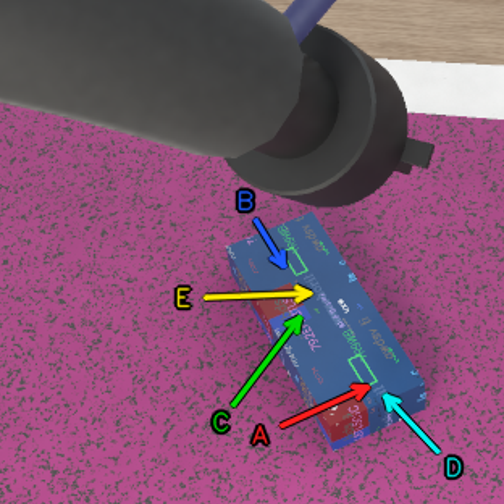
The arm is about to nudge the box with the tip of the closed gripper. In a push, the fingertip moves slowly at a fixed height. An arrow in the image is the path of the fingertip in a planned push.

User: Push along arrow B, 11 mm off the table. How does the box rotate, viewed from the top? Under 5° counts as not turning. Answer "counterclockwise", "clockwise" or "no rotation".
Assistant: no rotation
